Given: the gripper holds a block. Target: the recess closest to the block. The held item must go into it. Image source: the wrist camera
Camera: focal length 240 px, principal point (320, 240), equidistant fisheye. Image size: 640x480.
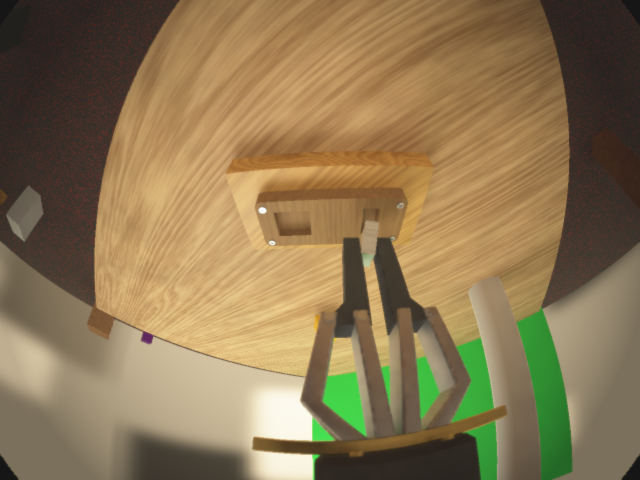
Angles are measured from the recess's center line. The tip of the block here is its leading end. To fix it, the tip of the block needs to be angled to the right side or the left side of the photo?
It needs to be angled to the left side.
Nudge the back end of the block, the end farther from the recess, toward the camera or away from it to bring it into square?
Toward the camera
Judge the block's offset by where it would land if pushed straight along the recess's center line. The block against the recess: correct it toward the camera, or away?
away
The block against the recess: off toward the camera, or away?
toward the camera
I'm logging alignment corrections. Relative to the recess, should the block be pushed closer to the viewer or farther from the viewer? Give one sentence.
It should be pushed farther from the viewer.
